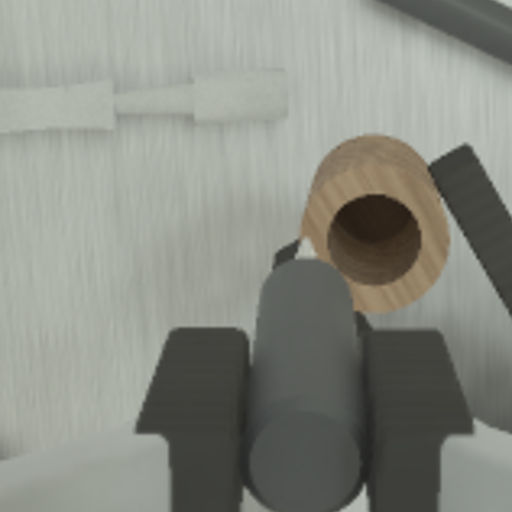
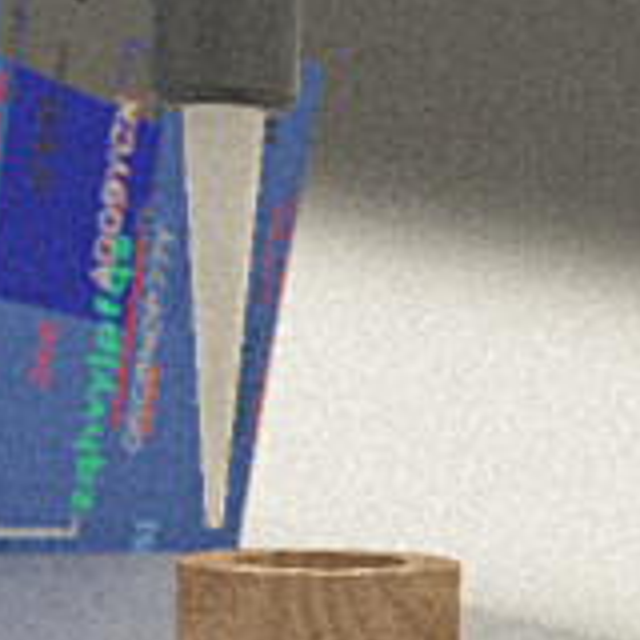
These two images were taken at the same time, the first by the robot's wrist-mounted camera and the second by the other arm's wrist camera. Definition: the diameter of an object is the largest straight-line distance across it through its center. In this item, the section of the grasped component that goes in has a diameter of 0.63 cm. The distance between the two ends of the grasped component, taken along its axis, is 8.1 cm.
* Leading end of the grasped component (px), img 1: (306, 241)
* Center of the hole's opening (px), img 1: (374, 240)
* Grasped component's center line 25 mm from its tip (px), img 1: (305, 286)
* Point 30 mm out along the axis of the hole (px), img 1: (375, 290)
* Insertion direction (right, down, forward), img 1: [0.04, -0.24, 0.97]
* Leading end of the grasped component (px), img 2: (213, 526)
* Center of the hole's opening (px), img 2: (318, 560)
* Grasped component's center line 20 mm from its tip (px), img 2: (220, 267)
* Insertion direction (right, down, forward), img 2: [-0.01, 0.98, 0.19]
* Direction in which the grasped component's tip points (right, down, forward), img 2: [-0.04, 0.97, 0.23]
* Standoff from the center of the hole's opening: 2.1 mm
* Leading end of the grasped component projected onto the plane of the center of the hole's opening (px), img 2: (213, 552)
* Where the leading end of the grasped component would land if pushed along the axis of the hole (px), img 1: (306, 238)

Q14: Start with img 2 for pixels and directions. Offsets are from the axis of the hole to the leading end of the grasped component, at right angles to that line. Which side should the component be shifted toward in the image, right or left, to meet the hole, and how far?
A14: Right, 8.3 mm

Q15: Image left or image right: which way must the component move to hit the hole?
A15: Image right

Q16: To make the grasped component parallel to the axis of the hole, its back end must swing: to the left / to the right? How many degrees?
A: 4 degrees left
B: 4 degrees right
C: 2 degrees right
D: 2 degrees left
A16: D

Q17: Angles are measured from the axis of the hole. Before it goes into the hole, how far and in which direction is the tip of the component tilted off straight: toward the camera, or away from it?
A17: 2° away from the camera

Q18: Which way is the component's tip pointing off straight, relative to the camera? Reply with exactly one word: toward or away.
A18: away

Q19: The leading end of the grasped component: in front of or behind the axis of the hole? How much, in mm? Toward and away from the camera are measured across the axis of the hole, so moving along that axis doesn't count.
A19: 5.5 mm behind

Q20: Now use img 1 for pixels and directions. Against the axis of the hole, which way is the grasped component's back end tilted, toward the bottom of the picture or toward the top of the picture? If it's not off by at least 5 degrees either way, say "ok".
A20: ok
